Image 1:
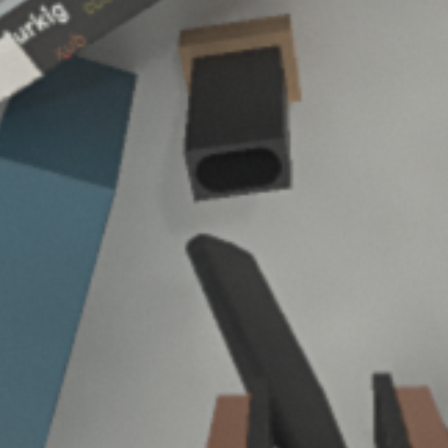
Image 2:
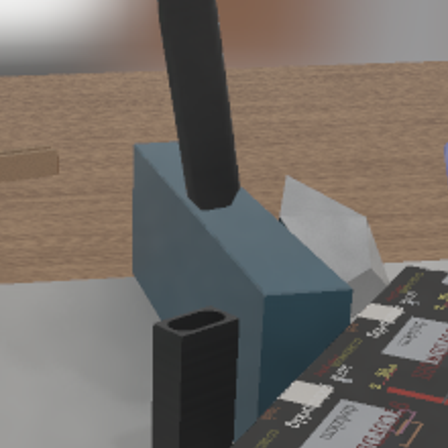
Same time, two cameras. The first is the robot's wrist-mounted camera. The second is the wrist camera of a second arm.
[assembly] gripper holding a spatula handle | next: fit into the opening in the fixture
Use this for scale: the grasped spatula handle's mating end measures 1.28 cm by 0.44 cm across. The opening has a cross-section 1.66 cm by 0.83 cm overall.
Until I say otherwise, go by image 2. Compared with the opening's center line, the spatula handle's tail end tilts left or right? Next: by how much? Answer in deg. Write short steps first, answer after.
Leading end at [215, 206]
30 mm back along its center line: [198, 87]
If it were straight, that would be at [220, 78]
The difference has a component of 21.7 px left
At about 4.45 px/mm, that's 21.7 / 4.45 = 4.9 mm
Its tail end leans asin(4.9 / 30) = 9° that way, so its leading end points right
So: 9 degrees left

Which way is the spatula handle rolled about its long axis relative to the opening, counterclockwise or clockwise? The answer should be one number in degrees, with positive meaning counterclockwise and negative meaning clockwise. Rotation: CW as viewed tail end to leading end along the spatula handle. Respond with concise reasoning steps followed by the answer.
Across its leading end, its midline runs from [200, 209] to [231, 203]
Matched to the opening, that would run from [204, 213] to [227, 199]
So it's rolled about 36° clockwise
So: -36

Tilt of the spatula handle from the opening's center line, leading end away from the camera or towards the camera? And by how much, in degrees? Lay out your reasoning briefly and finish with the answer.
If it were straight, the spatula handle would be seen about 74° from end-on
It's seen about 63° from end-on
Its tail end leans 74 - 63 = 11° towards the camera, so its leading end points away from the camera
So: 11 degrees away

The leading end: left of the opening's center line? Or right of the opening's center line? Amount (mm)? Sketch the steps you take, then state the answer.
Leading end at [215, 206], opening at [196, 320]
Gap along the axis ≈ 29.3 mm
Pushed straight in, it lands at [211, 319]
Its miss has a component of 14.8 px right
Scale that way ≈ 4.01 px/mm
Offset = 14.8 / 4.01 = 3.7 mm
So: 3.7 mm right

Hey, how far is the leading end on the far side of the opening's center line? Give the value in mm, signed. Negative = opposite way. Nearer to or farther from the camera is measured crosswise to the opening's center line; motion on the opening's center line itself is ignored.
0.9
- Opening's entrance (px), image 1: [238, 170]
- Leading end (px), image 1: [215, 244]
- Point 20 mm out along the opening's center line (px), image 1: [237, 223]
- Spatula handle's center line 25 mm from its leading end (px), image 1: [250, 317]
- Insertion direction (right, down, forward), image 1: [-0.03, -0.64, 0.77]
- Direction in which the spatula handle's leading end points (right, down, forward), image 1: [-0.27, -0.57, 0.78]
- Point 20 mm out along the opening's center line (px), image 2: [199, 244]
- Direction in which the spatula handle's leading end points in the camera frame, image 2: [0.19, 0.80, 0.57]
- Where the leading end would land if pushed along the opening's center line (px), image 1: [219, 163]

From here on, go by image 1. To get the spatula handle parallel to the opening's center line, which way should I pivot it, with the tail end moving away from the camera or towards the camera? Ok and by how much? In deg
5 degrees away

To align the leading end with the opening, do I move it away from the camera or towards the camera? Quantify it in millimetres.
1.1 mm away
